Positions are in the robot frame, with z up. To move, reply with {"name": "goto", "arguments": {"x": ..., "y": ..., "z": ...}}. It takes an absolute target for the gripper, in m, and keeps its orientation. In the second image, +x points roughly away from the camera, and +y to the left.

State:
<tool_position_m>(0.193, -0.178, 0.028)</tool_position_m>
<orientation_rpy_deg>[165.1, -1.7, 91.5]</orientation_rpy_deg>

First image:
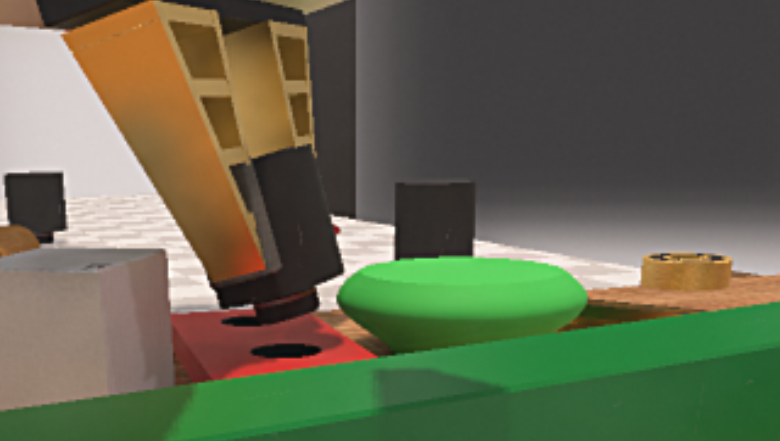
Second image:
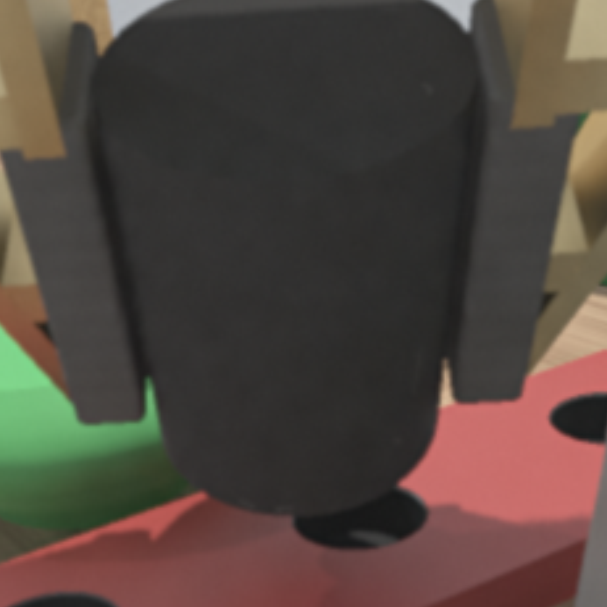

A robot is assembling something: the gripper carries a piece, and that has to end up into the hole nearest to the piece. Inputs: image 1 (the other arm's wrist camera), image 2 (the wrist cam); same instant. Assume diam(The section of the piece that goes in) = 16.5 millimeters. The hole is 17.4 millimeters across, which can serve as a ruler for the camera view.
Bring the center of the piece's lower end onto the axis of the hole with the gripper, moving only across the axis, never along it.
{"name": "goto", "arguments": {"x": 0.194, "y": -0.185, "z": 0.028}}
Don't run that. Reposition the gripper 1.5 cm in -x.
{"name": "goto", "arguments": {"x": 0.178, "y": -0.178, "z": 0.028}}
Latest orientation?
[165.1, -1.7, 91.5]
